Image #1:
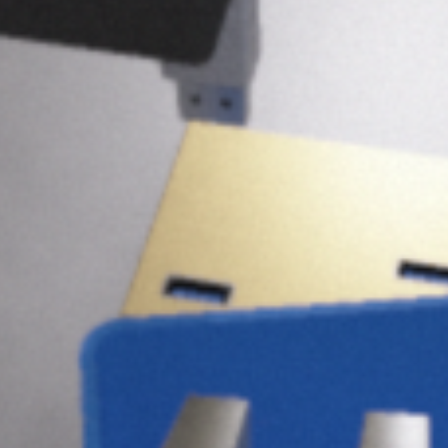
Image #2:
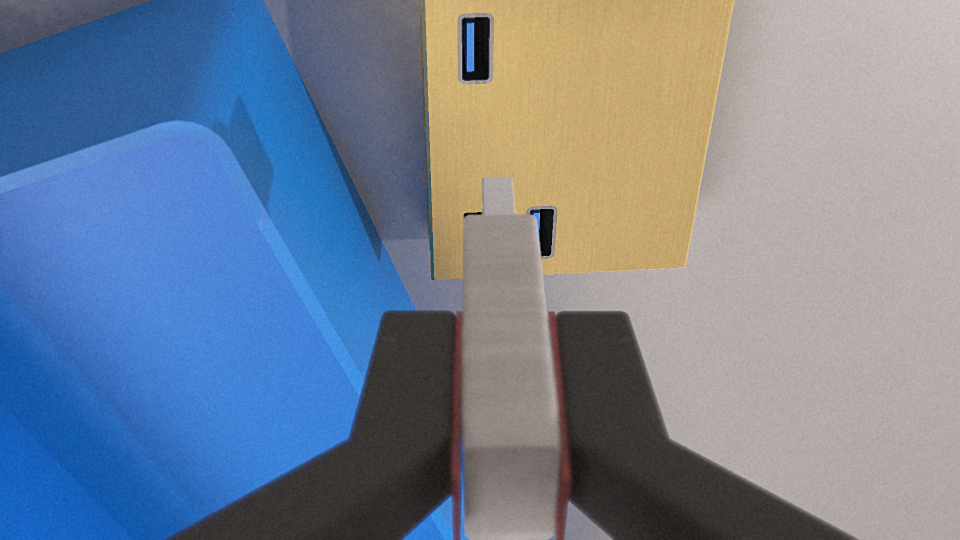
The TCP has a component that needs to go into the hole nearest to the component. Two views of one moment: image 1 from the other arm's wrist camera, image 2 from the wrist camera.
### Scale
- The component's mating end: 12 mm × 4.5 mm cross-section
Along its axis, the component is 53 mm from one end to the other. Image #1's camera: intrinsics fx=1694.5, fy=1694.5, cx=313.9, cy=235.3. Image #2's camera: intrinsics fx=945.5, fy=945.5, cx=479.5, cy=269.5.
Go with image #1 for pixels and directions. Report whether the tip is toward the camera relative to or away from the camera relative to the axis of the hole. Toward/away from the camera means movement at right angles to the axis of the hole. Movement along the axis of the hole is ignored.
toward

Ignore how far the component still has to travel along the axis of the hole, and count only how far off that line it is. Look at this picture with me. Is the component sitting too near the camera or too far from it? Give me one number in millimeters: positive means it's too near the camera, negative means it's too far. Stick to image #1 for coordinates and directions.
+1 mm

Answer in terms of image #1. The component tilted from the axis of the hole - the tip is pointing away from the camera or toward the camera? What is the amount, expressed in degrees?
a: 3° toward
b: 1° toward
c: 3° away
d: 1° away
c

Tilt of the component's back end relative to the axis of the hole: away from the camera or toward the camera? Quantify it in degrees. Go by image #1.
3° toward

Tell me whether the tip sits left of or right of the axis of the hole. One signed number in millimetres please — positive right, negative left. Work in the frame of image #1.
4

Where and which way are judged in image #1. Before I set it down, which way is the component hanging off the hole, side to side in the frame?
Right

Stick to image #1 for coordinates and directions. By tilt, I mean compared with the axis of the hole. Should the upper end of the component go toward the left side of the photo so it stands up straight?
No

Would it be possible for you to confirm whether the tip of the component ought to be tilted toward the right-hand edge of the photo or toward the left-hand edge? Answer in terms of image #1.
It ought to be tilted toward the left-hand edge.
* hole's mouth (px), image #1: (197, 290)
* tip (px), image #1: (215, 116)
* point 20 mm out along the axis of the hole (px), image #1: (196, 216)
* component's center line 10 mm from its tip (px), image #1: (212, 73)
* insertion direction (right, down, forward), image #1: [-0.04, 0.70, 0.71]
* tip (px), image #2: (496, 210)
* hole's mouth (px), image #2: (475, 49)
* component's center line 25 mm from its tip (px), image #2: (502, 318)
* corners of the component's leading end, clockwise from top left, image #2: (481, 176), (512, 176), (511, 243), (481, 243)
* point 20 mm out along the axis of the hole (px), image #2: (485, 103)
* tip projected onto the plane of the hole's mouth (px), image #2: (473, 68)
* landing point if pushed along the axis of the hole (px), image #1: (216, 295)

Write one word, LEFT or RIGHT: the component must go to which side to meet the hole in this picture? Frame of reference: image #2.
RIGHT

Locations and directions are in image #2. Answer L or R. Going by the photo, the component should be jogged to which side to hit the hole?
R

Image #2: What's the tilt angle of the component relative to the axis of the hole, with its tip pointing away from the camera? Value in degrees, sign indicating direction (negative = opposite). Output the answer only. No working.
3

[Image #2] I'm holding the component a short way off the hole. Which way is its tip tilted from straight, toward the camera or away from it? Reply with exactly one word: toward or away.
away
